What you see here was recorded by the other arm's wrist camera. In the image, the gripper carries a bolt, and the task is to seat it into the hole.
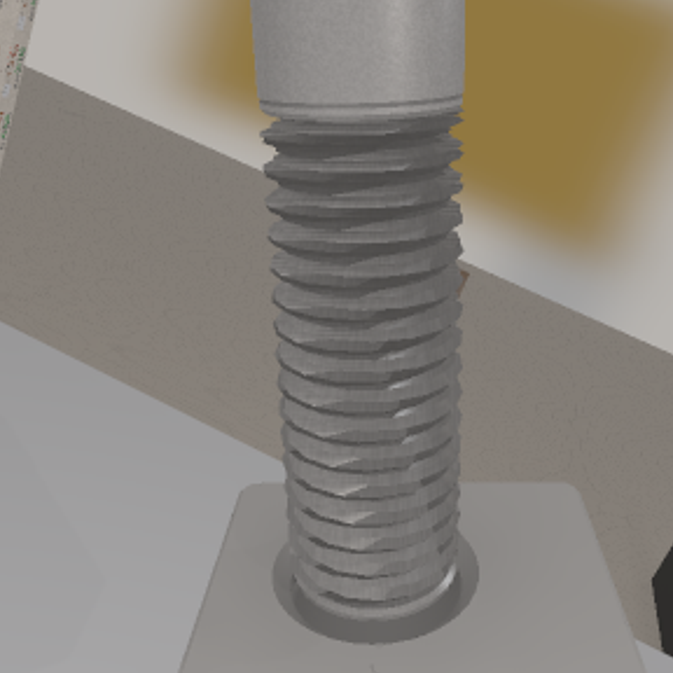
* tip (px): (375, 565)
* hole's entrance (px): (375, 566)
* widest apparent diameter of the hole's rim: 172 px
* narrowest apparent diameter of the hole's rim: 114 px
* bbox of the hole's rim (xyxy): [289, 515, 461, 629]
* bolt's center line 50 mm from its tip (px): (362, 136)
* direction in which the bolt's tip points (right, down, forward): [0.03, 0.94, 0.34]
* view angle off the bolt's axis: 51°
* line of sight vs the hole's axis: 51°

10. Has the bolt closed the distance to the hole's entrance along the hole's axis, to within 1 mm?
yes
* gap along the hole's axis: 0.2 mm
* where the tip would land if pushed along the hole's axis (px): (375, 566)
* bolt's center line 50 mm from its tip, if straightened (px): (361, 137)
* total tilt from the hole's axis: 0°
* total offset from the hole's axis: 0.0 mm
